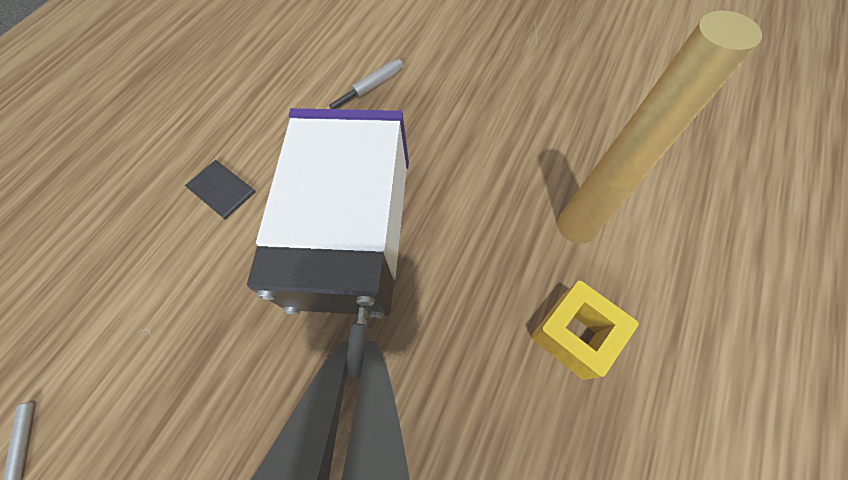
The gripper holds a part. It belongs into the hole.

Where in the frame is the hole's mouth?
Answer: (364, 306)

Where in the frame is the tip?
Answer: (363, 309)

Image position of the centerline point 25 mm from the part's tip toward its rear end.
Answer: (354, 374)

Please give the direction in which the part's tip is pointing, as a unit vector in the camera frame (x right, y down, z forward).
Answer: [0.07, -0.91, 0.40]

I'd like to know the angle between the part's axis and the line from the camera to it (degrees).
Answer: 78°

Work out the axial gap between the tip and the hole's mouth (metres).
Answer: 0.0013 m

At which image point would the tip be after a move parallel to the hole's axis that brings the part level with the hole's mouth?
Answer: (364, 306)

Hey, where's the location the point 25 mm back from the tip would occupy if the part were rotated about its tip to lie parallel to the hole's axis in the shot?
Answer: (354, 374)

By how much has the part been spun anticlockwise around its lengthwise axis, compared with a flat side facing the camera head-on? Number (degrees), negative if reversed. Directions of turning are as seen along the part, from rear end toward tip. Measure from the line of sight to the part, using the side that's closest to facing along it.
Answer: 13

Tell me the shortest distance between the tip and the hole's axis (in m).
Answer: 0.0001 m
